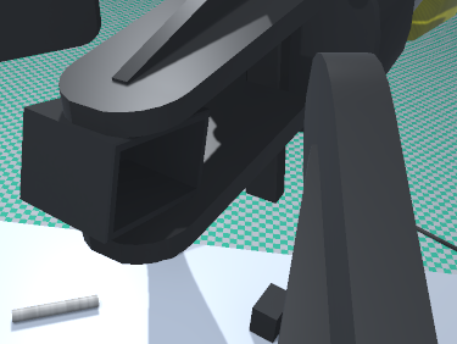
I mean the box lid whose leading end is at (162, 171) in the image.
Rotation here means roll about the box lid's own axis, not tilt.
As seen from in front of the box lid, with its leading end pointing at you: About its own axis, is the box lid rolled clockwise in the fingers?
Yes
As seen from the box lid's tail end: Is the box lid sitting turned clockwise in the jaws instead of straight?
No
